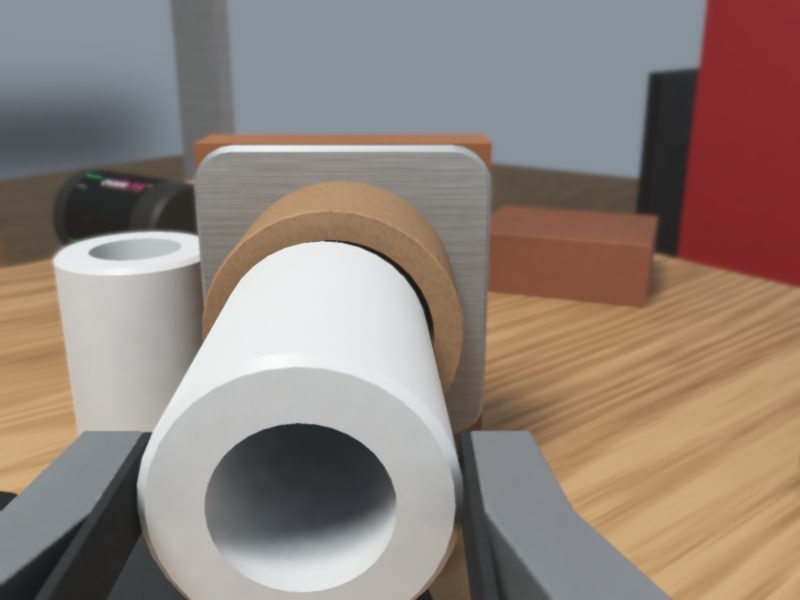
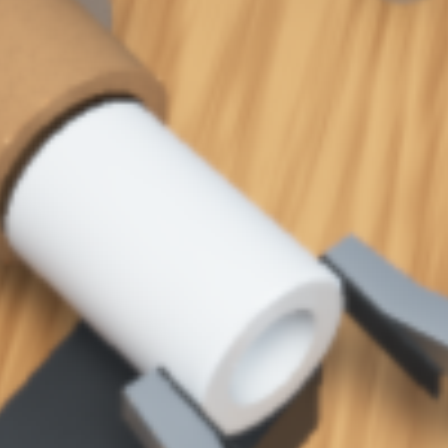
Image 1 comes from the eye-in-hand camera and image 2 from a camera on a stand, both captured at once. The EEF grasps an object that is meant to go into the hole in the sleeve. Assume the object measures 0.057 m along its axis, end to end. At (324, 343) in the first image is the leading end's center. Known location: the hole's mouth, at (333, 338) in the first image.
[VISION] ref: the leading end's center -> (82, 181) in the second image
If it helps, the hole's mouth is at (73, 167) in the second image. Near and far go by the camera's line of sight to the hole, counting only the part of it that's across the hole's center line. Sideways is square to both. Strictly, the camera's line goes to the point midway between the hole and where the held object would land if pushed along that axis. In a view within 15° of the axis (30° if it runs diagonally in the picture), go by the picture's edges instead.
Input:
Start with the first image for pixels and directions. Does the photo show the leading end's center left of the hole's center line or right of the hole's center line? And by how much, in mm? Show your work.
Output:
Leading end at (324, 343), hole at (333, 338)
Gap along the axis ≈ 4.4 mm
Pushed straight in, it lands at (326, 334)
Its miss has a component of 6.9 px left
Scale that way ≈ 5.29 px/mm
Offset = 6.9 / 5.29 = 1.3 mm
=> 1.3 mm left
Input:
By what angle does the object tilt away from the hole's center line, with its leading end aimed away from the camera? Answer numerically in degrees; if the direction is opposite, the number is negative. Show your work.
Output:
If it were straight, the object would be seen about 22° from end-on
It's seen about 20° from end-on
Its tail end leans 22 - 20 = 2° toward the camera, so its leading end points away from the camera
=> 2
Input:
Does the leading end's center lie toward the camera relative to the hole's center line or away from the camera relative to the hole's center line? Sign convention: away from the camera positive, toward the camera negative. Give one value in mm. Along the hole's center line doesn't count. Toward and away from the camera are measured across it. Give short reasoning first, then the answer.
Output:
The first image: leading end at (324, 343), hole at (333, 338)
The second image: leading end at (82, 181), hole at (73, 167)
Let g be the gap along the axis, d the offset away from the first image's camera, and s the offset to the right in the first image
s ≈ -1.3 mm
In the first image it looks 1.1 mm out along the axis: 0.37 g + 0.93 d + 0.01 s = 1.1
In the second image it looks 3.1 mm out along the axis: 0.86 g + 0.41 d + 0.31 s = 3.1
Solving: g = 4.3 mm, d = -0.5 mm
=> -0.5
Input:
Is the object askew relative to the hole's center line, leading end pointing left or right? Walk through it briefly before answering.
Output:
Leading end at (324, 343)
50 mm back along its center line: (305, 481)
If it were straight, that would be at (288, 489)
The difference has a component of 14.2 px right
At about 8.08 px/mm, that's 14.2 / 8.08 = 1.8 mm
Its tail end leans asin(1.8 / 50) = 2° that way, so its leading end points left
=> left
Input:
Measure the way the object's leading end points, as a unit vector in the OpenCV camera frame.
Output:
[-0.04, -0.29, 0.96]
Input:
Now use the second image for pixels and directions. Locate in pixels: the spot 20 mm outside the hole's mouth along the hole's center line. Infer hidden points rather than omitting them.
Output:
(134, 230)
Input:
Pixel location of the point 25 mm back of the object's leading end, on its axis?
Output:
(163, 256)
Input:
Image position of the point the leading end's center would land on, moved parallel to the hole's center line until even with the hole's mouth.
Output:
(69, 168)
